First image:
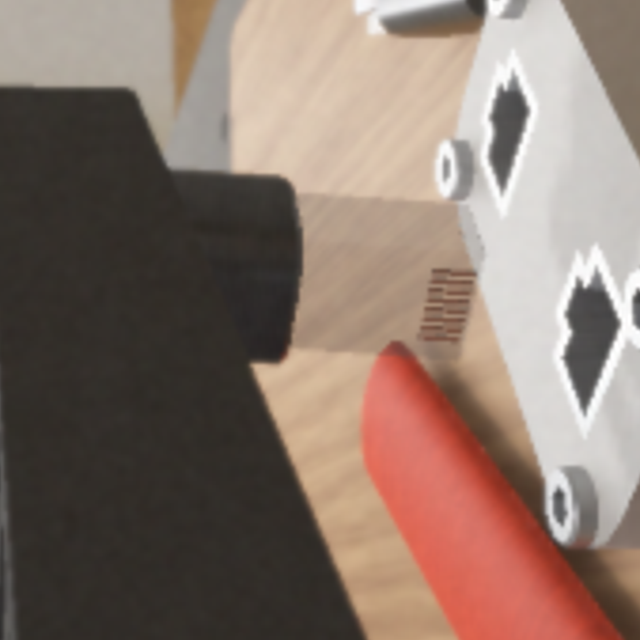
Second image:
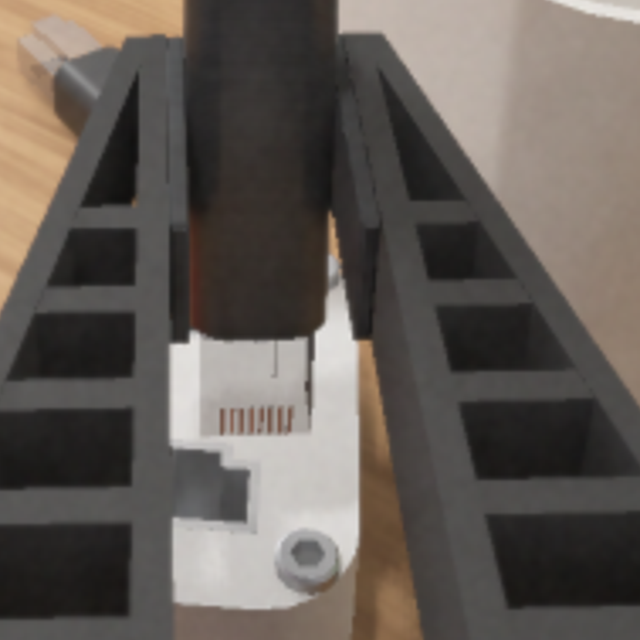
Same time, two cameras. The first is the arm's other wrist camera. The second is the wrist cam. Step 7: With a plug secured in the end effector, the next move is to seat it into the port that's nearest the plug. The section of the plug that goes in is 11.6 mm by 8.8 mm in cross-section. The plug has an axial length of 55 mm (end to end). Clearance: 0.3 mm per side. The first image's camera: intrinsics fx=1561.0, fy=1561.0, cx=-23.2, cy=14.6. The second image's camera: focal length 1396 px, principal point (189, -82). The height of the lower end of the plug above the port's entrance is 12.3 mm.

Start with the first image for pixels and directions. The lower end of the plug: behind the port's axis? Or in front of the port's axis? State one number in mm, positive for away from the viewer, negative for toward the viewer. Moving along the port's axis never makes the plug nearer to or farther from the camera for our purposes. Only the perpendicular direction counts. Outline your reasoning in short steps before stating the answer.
The first image: tip at (466, 282), port at (590, 341)
The second image: tip at (253, 414), port at (193, 491)
Let g be the gap along the axis, d the offset away from the first image's camera, and s the offset downward in the first image
s ≈ -4.6 mm
In the first image it looks 9.7 mm out along the axis: 0.93 g + 0.37 d + 0.01 s = 9.7
In the second image it looks 6.5 mm across the axis (right is positive): -0.65 d - 0.76 s = 6.5
Solving: g = 12.3 mm, d = -4.6 mm
So: -4.6
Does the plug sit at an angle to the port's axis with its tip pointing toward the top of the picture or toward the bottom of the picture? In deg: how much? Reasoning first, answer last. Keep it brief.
Tip at (466, 282)
20 mm back along its center line: (229, 265)
If it were straight, that would be at (230, 274)
The difference has a component of 8.6 px toward the top of the picture
At about 11.9 px/mm, that's 8.6 / 11.9 = 0.7 mm
Its rear end leans asin(0.7 / 20) = 2° that way, so its tip points toward the bottom of the picture
So: down, 2°
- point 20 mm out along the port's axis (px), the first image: (362, 333)
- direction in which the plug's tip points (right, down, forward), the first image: [1.00, 0.06, -0.05]
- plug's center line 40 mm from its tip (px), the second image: (258, 87)
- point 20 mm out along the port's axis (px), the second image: (192, 357)
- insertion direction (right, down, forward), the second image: [0.00, 0.89, 0.46]
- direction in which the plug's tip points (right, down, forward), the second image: [0.01, 0.91, 0.41]
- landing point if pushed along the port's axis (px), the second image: (251, 495)
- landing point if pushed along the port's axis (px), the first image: (610, 287)
